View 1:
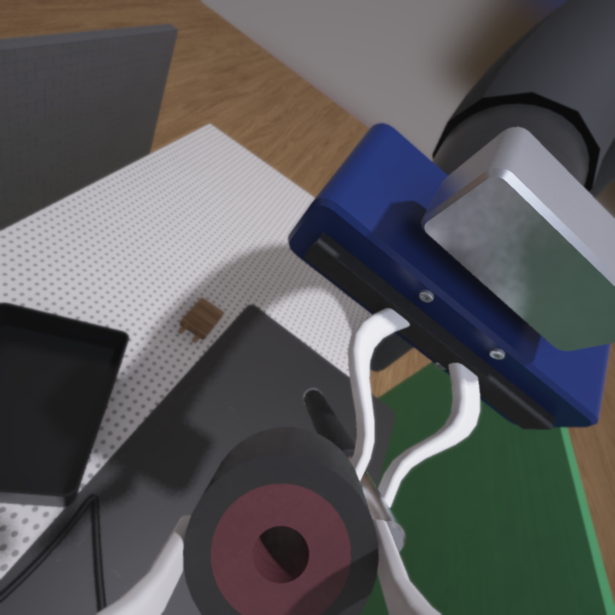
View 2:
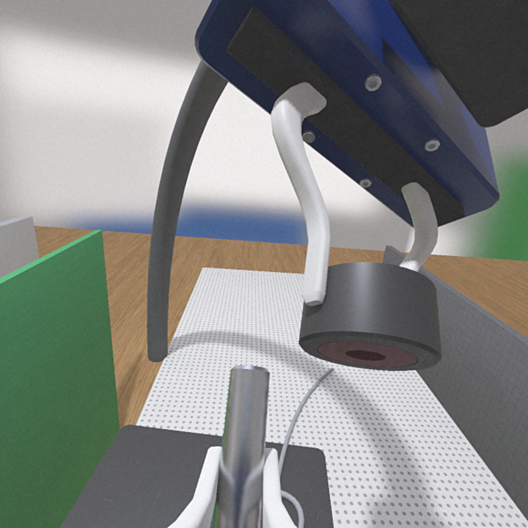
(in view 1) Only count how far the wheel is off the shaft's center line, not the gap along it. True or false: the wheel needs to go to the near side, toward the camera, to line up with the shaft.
False

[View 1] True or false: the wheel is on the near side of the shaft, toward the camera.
True

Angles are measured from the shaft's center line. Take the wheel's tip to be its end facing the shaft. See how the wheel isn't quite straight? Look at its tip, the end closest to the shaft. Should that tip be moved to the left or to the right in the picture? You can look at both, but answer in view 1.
Left

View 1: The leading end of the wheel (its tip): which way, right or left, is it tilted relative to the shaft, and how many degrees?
Right, 5°

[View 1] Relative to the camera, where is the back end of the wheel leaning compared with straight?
Toward the camera

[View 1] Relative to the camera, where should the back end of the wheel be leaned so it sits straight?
Away from the camera

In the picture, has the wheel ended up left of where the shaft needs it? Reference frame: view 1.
Yes

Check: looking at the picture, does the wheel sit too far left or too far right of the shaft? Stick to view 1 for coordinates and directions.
Too far left
